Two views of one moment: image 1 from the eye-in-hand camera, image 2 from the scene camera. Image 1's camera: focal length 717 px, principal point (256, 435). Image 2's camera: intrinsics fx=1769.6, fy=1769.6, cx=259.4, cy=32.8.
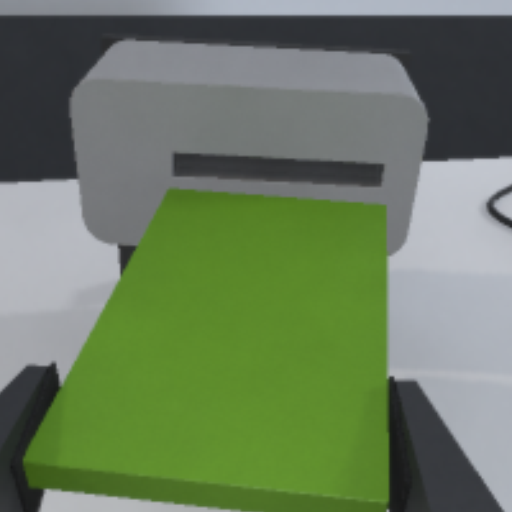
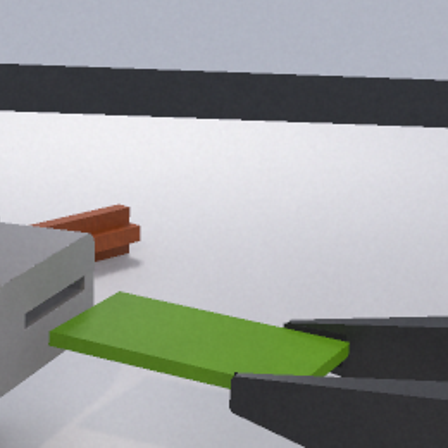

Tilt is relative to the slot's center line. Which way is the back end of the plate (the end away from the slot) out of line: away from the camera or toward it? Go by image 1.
Away from the camera
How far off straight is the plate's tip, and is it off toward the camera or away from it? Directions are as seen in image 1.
3°, toward the camera
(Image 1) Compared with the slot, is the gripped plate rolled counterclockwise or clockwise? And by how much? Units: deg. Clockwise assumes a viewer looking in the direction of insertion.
Counterclockwise, 1 degree
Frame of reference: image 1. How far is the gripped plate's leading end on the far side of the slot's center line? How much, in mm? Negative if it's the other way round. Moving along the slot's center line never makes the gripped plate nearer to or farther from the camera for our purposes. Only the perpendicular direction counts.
4.6
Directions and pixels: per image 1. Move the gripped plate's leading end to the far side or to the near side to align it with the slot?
Near side
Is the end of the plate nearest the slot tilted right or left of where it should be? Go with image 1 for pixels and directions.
right
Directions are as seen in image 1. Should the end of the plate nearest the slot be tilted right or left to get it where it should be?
left
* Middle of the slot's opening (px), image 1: (277, 170)
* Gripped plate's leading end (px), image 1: (276, 206)
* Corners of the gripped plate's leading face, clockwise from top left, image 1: (169, 187), (386, 204), (383, 226), (170, 209)
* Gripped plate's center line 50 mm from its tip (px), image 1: (246, 320)
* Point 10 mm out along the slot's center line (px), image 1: (277, 185)
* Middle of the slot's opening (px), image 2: (56, 301)
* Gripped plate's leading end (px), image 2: (84, 317)
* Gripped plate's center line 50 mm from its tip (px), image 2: (205, 345)
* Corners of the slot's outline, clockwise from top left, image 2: (25, 314), (85, 275), (85, 289), (25, 329)
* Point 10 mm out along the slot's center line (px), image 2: (80, 304)
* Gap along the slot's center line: 11.7 mm
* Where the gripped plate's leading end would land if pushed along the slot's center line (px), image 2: (56, 313)
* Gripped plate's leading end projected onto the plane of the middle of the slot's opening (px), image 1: (276, 188)
